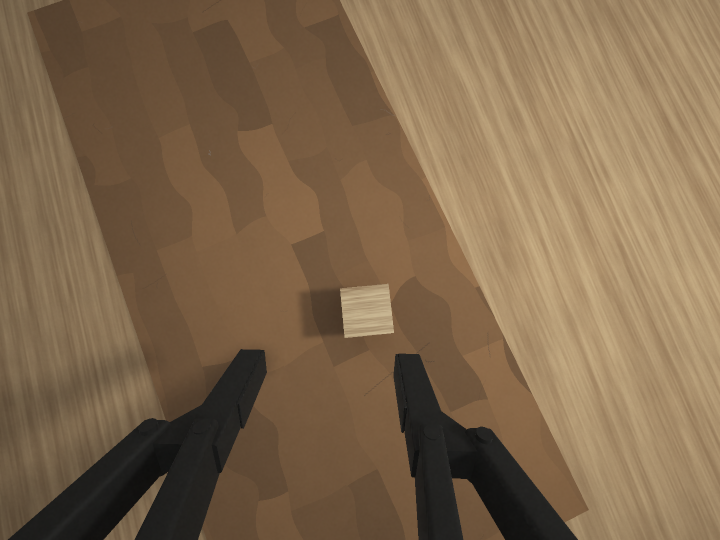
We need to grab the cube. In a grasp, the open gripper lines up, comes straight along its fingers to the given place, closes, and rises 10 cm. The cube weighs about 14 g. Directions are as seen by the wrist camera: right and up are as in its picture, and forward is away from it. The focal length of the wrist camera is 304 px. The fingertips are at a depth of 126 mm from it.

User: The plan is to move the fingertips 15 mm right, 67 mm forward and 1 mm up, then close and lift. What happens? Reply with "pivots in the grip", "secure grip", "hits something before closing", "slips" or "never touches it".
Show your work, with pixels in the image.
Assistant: Open fingertips: [322, 328] and [406, 330]
Their height above the table: 12 mm
Way in: clear.
The fingers overlap it by 17 mm from their tips.
Width at the pads: 29 mm
Once gripped, the pads press on it head-on.
Weight: about 14 g
Center of mass: [366, 310]
The pads can hold that.
Answer: secure grip
